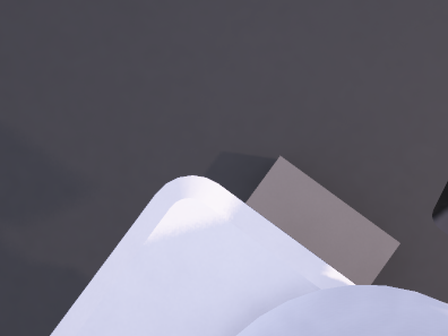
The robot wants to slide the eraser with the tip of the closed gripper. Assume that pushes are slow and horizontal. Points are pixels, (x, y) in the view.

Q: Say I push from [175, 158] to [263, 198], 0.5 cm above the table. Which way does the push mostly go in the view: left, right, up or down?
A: right

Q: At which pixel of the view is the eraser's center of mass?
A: [321, 223]

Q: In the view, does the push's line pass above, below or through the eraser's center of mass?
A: Through it

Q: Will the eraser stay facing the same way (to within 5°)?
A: Yes
